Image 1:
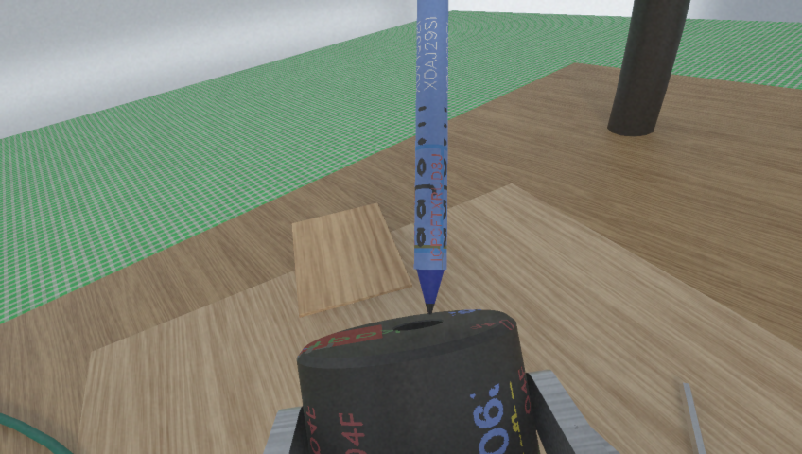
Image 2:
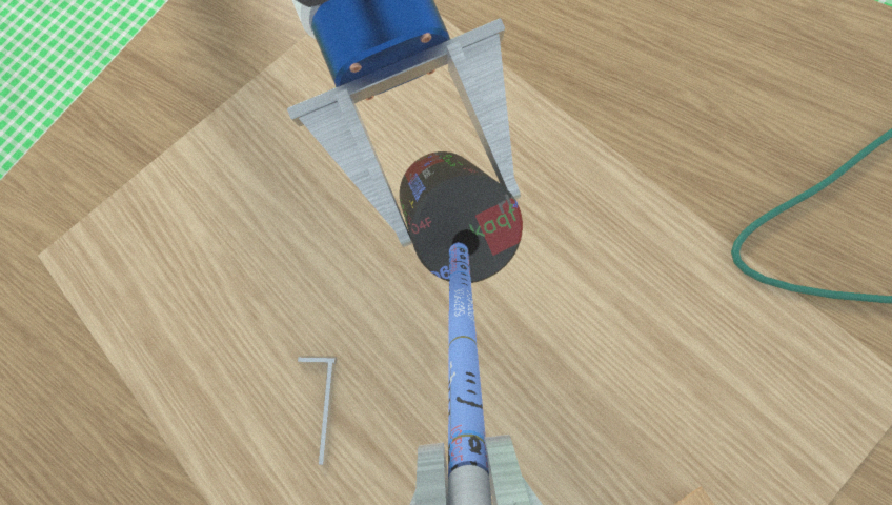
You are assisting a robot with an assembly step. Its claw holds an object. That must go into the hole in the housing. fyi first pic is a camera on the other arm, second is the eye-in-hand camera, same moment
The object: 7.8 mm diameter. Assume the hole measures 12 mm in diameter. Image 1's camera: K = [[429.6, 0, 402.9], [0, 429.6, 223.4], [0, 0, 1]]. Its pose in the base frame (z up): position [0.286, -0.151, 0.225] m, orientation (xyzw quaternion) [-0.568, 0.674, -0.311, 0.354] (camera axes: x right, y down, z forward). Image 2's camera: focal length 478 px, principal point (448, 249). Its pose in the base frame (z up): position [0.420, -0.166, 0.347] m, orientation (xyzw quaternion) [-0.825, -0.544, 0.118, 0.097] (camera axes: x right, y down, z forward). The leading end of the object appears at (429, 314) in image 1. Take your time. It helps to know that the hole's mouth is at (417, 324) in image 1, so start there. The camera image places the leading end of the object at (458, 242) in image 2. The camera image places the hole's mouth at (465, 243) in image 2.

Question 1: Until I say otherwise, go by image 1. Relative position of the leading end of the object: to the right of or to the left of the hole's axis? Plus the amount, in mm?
Right, 3.2 mm

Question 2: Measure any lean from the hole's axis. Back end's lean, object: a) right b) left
a

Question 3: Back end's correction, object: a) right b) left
b

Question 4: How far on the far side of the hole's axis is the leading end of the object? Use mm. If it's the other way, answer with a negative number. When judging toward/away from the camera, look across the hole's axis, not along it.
-2.4
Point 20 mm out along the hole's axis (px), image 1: (404, 242)
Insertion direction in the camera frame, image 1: [0.16, 0.98, -0.08]
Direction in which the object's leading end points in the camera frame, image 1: [-0.01, 1.00, -0.07]
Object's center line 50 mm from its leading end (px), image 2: (460, 296)
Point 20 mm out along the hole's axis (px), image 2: (476, 258)
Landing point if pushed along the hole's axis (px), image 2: (457, 241)
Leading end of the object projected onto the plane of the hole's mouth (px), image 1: (431, 324)
